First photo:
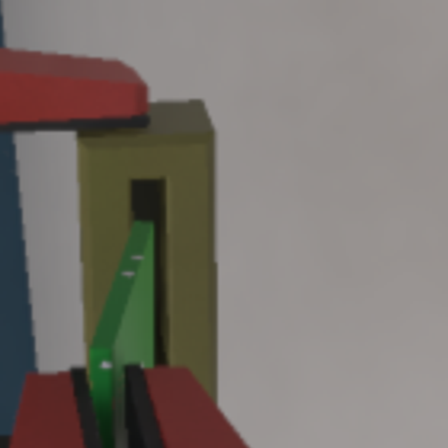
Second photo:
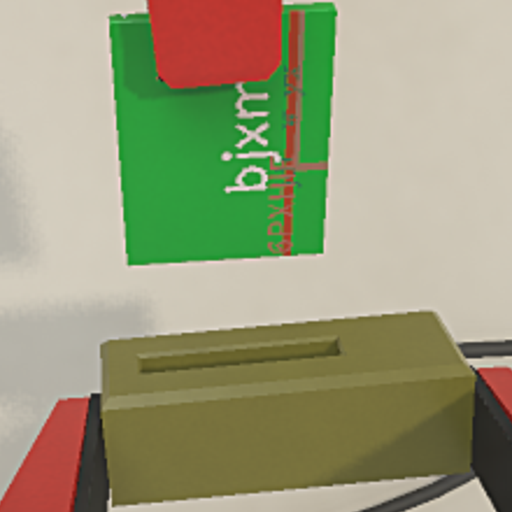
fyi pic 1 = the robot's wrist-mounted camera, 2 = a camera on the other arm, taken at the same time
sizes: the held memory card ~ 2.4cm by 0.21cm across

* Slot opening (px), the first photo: (151, 280)
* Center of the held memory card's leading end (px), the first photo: (144, 320)
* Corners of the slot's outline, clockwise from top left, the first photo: (131, 180), (166, 179), (170, 376), (136, 377)
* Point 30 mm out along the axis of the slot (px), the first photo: (172, 390)
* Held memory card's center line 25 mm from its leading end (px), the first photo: (113, 428)
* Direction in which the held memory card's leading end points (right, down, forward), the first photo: [0.29, -0.34, 0.89]
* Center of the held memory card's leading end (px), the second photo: (224, 255)
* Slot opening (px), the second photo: (239, 354)
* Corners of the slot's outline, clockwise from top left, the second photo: (140, 355), (335, 337), (342, 353), (141, 372)
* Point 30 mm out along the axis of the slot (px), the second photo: (228, 137)
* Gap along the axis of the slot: 15 mm
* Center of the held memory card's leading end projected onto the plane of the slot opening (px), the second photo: (230, 362)
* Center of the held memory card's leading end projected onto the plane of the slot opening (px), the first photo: (136, 270)
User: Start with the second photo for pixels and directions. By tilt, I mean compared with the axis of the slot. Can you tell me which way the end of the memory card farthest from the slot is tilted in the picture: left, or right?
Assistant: Right
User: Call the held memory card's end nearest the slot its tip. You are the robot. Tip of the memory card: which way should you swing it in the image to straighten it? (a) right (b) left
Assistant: a
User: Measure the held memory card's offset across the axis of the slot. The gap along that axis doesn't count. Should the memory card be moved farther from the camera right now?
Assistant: Yes
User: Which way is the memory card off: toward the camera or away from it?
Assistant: Toward the camera, 2 mm.
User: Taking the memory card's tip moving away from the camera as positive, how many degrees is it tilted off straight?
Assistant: 10°
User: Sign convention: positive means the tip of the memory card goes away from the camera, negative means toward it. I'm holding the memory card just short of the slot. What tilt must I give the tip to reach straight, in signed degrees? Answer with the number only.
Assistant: -10
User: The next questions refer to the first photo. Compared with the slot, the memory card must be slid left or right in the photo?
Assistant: Right
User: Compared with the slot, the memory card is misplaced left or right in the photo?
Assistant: Left
